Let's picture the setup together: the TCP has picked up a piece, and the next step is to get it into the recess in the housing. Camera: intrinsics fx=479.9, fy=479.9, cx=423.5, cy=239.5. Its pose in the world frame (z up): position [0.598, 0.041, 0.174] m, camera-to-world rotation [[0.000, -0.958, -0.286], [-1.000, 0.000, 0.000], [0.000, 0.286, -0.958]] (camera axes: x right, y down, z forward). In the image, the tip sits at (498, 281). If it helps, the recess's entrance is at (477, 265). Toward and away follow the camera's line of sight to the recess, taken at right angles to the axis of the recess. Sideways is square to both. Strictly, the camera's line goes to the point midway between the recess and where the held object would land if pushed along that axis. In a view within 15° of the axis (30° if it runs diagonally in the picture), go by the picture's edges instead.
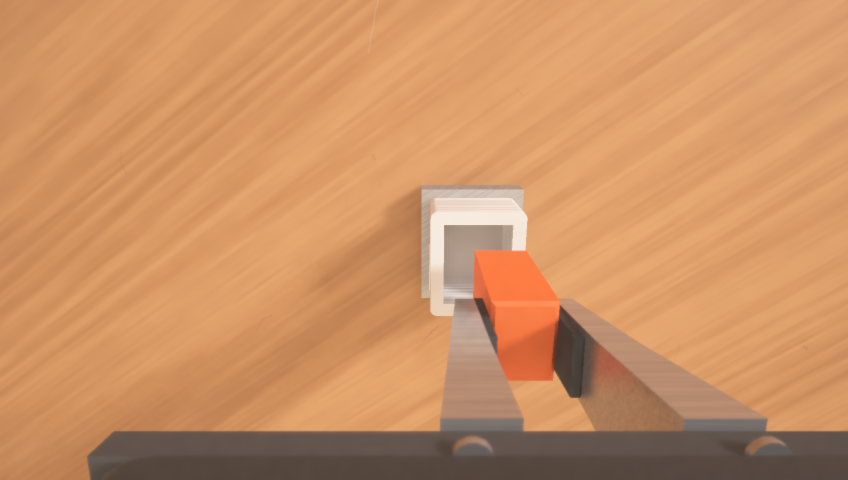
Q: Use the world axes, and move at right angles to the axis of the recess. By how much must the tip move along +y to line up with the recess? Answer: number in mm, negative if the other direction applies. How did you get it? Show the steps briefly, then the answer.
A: Move right ≈ -4.4 mm, along [0.35, -0.94, 0.00]
Move to the far side ≈ -4.1 mm, along [-0.94, -0.35, 0.00]
y: -4.4 × -0.94 + -4.1 × -0.35 = 5.6 mm
=> 5.6
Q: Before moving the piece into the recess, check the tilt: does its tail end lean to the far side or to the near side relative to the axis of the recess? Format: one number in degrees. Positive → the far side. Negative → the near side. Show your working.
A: Tip at (498, 281)
30 mm back along its center line: (516, 327)
If it were straight, that would be at (516, 327)
The difference has a component of 0.1 px to the near side
At about 3.71 px/mm, that's 0.1 / 3.71 = 0.0 mm
Its tail end leans asin(0.0 / 30) = 0° that way
=> 0
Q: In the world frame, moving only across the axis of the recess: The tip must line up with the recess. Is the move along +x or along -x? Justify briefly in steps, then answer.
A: Move right ≈ -4.4 mm, along [0.35, -0.94, 0.00]
Move to the far side ≈ -4.1 mm, along [-0.94, -0.35, 0.00]
x: -4.4 × 0.35 + -4.1 × -0.94 = 2.3 mm
=> +x
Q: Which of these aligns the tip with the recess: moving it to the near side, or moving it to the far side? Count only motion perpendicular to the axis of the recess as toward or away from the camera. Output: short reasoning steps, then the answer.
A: Tip at (498, 281), recess at (477, 265)
Gap along the axis ≈ 8.1 mm
Pushed straight in, it lands at (494, 272)
Its miss has a component of 12.1 px to the far side
Scale that way ≈ 2.94 px/mm
Offset = 12.1 / 2.94 = 4.1 mm
=> Near side
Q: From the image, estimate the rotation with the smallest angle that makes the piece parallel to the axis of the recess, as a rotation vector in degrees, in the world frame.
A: [0, 0, 0]
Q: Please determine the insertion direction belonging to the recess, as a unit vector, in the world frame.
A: [0.00, 0.00, -1.00]
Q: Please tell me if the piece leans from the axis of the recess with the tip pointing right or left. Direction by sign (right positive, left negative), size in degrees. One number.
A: 0
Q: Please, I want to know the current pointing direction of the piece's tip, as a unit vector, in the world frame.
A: [0.00, 0.00, -1.00]
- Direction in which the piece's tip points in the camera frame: [0.00, -0.28, 0.96]
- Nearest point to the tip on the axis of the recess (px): (480, 274)
